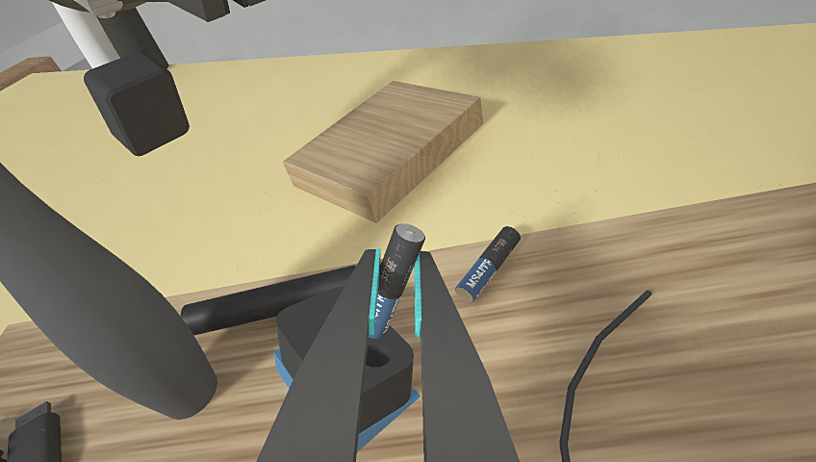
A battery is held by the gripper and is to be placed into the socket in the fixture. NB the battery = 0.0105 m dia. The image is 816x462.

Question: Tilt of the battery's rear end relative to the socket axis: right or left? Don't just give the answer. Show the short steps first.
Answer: Tip at (372, 328)
30 mm back along its center line: (396, 266)
If it were straight, that would be at (372, 261)
The difference has a component of 24.4 px right
At about 3.02 px/mm, that's 24.4 / 3.02 = 8.1 mm
Its rear end leans asin(8.1 / 30) = 16° that way, so its tip points left
Final answer: Right

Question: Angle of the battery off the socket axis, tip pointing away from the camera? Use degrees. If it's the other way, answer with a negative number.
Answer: 2
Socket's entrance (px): (375, 355)
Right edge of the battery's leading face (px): (385, 330)
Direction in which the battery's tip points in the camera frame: [-0.30, 0.80, 0.52]
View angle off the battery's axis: 46 degrees
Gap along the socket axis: 13.1 mm
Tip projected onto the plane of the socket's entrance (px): (372, 353)
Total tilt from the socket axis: 16 degrees
